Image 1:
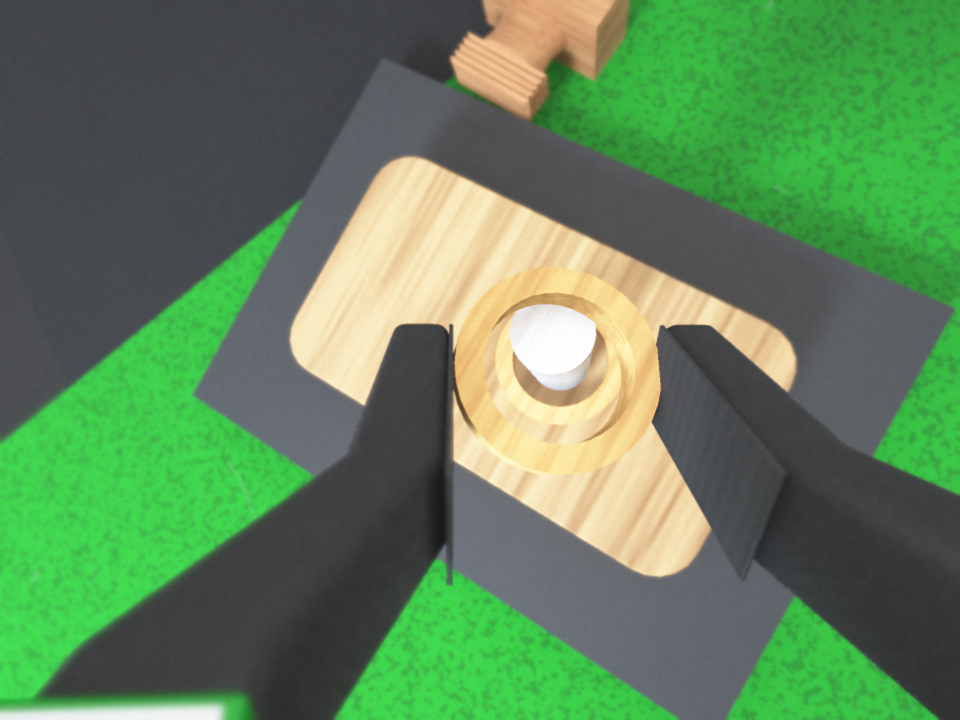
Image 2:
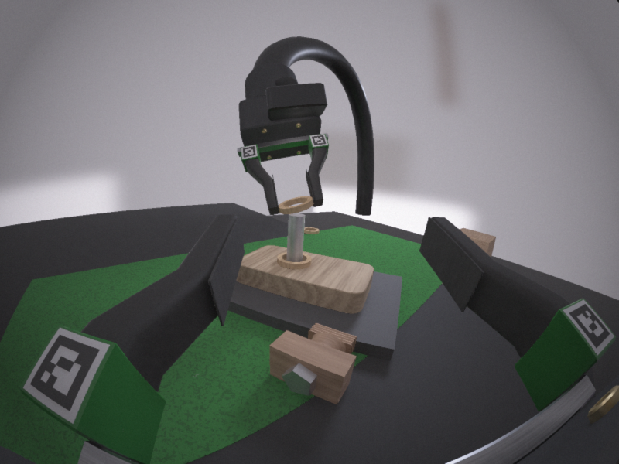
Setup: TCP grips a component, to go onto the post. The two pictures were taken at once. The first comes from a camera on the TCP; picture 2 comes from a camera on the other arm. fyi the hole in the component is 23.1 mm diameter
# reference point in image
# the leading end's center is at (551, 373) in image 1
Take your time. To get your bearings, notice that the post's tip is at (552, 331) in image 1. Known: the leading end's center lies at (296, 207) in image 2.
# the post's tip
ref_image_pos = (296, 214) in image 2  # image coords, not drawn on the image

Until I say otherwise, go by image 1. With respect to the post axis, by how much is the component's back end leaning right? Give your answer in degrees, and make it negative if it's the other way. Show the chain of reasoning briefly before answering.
Leading end at (551, 373)
10 mm back along its center line: (569, 358)
If it were straight, that would be at (547, 367)
The difference has a component of 22.3 px right
At about 7.26 px/mm, that's 22.3 / 7.26 = 3.1 mm
Its back end leans asin(3.1 / 10) = 18° that way, so its leading end points left
Answer: +18
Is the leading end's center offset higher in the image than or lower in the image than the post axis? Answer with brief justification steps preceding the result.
Leading end at (551, 373), post at (552, 331)
Gap along the axis ≈ 5.2 mm
Pushed straight on, it lands at (552, 376)
Its miss has a component of 45.0 px down in the image
Scale that way ≈ 5.9 px/mm
Offset = 45.0 / 5.9 = 7.6 mm
Answer: Lower
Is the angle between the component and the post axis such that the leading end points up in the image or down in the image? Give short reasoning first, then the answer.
Leading end at (551, 373)
10 mm back along its center line: (569, 358)
If it were straight, that would be at (547, 367)
The difference has a component of 8.4 px up in the image
At about 7.13 px/mm, that's 8.4 / 7.13 = 1.2 mm
Its back end leans asin(1.2 / 10) = 7° that way, so its leading end points down in the image
Answer: Down
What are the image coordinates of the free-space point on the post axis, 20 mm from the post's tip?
(545, 305)
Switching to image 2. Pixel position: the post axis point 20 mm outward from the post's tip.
(298, 191)
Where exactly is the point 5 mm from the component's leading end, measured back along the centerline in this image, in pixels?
(295, 202)
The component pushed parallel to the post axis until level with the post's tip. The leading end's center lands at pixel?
(296, 213)
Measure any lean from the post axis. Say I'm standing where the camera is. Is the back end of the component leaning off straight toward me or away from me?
Toward
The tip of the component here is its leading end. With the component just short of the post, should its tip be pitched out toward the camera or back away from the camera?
Out toward the camera
